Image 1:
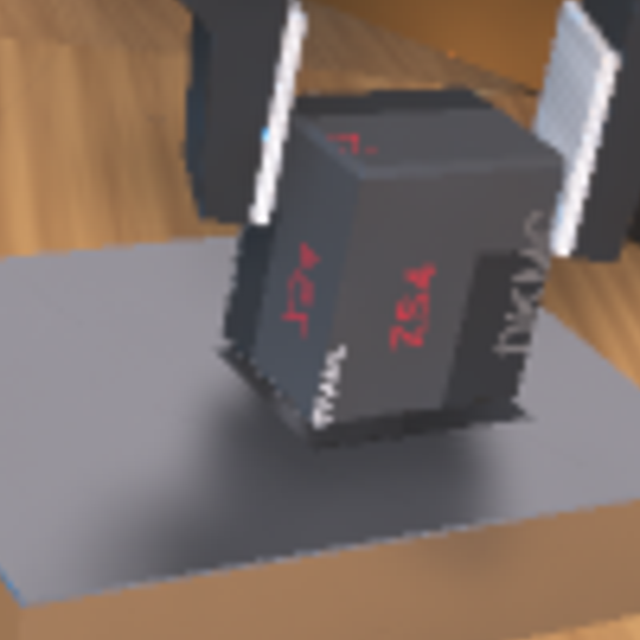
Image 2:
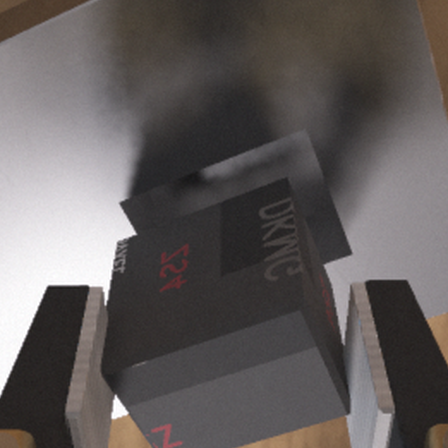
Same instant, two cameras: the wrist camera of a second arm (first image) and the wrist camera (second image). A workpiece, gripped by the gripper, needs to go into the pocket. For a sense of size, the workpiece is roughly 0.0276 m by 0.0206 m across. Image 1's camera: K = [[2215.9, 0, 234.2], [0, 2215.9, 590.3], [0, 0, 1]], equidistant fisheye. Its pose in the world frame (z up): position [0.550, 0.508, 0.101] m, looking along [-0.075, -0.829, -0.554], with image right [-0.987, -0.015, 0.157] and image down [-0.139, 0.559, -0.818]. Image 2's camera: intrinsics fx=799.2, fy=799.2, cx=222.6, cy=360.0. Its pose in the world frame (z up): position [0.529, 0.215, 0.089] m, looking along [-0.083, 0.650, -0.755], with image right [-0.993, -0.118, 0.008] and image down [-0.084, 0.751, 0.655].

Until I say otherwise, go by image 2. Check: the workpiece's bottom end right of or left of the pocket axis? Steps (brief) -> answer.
Leading end at [226, 260], pocket at [238, 229]
Gap along the axis ≈ 3.3 mm
Pushed straight in, it lands at [226, 248]
Its miss has a component of 12.8 px left
Scale that way ≈ 6.32 px/mm
Offset = 12.8 / 6.32 = 2.0 mm
=> Left
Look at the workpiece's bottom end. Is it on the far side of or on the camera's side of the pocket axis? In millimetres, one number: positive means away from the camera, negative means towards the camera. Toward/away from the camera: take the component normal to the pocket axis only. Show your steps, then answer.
Image 2: leading end at [226, 260], pocket at [238, 229]
Image 1: leading end at [367, 371], pocket at [373, 382]
Let g be the gap along the axis, d the offset away from image 2's camera, and s the offset to the right in image 2
s ≈ -2.0 mm
In image 2 it looks 4.7 mm out along the axis: 0.52 g + 0.85 d + 0.01 s = 4.7
In image 1 it looks 1.1 mm out along the axis: 0.89 g - 0.44 d + 0.13 s = 1.1
Solving: g = 3.3 mm, d = 3.5 mm
=> 3.5
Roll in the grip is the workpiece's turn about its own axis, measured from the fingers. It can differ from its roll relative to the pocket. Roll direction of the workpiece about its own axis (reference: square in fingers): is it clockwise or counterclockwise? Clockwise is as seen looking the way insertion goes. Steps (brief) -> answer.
Across its leading end, its midline runs from [152, 286] to [304, 232]
Square in the fingers, that would run from [144, 261] to [308, 258]
So it's rolled about 22° counterclockwise
=> Counterclockwise
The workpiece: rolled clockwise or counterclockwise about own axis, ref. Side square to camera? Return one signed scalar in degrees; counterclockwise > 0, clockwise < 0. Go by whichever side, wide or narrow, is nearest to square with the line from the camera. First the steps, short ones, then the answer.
Across its leading end, its midline runs from [152, 286] to [304, 232]
Square to the camera, that would run from [144, 261] to [308, 258]
So it's rolled about 22° counterclockwise
=> 22
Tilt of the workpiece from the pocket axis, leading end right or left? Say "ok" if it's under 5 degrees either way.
ok
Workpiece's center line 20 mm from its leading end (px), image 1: [401, 214]
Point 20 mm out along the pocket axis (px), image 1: [407, 229]
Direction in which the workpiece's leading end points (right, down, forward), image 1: [-0.16, 0.82, 0.55]
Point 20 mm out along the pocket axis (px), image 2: [241, 306]
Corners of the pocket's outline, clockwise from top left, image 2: [118, 202], [305, 128], [353, 254], [182, 313]
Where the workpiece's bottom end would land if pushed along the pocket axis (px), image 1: [362, 396]
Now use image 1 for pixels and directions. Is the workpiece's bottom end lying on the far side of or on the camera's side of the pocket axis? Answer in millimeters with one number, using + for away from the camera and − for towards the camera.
-3.9
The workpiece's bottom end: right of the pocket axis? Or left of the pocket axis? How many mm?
Left, 0.9 mm
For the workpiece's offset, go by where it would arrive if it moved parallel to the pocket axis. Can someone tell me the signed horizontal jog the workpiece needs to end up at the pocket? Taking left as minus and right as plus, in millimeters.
+0.9 mm
